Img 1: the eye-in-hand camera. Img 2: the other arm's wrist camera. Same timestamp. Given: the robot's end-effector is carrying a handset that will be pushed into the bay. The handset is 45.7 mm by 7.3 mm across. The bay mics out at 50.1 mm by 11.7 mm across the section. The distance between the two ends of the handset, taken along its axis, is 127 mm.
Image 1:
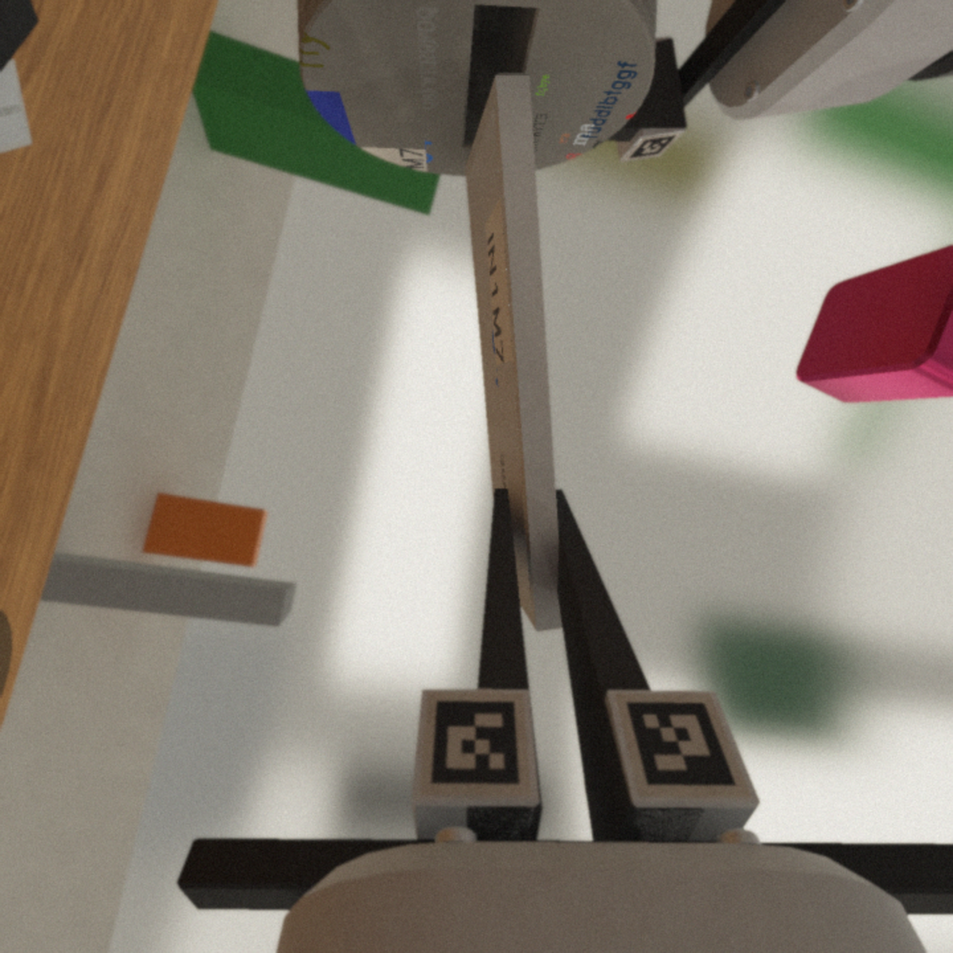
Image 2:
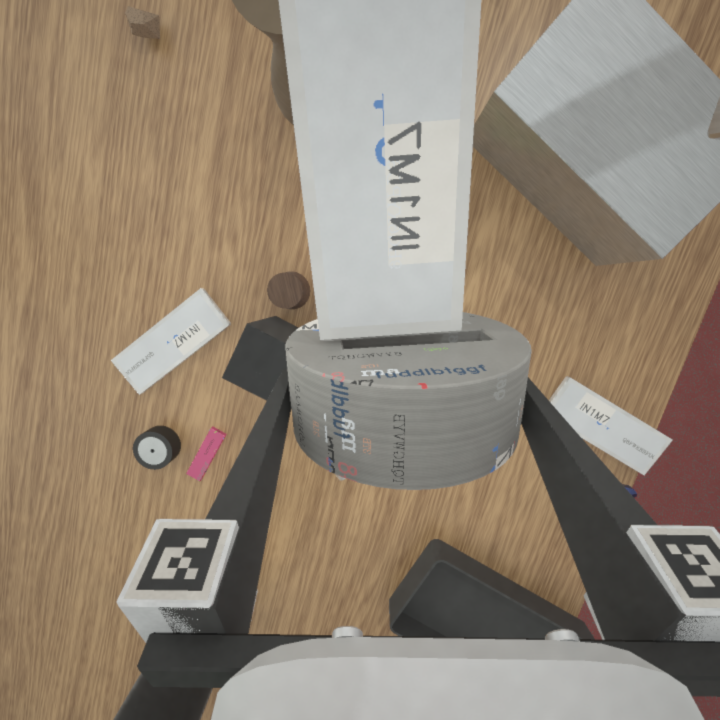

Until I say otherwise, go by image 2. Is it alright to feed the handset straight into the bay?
No. Tilt the handset's rear end 6° further from the camera, pivoting on its tip. Twist it 6° anticlockwise, as seen from its rear end. Move the handset 9 mm to the right and 3 mm further from the camera. Then guide it straight in.
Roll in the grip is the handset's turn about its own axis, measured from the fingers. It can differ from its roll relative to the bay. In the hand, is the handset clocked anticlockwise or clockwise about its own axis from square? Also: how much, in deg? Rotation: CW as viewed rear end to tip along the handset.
Clockwise, 9°
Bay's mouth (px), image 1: [493, 92]
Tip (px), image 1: [491, 124]
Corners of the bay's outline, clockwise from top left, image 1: [474, 6], [536, 10], [505, 148], [463, 146]
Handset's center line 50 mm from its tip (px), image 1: [506, 327]
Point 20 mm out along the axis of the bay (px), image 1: [492, 181]
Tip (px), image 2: [389, 333]
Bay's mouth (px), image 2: [416, 338]
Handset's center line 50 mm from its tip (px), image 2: [384, 166]
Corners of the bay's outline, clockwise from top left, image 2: [341, 337], [480, 328], [495, 339], [343, 348]
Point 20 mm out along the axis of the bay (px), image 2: [418, 278]
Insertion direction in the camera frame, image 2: [0.03, 0.93, 0.37]
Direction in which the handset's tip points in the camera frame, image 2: [0.07, 0.89, 0.46]
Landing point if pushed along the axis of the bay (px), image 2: [389, 340]
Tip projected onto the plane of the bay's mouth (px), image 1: [491, 115]
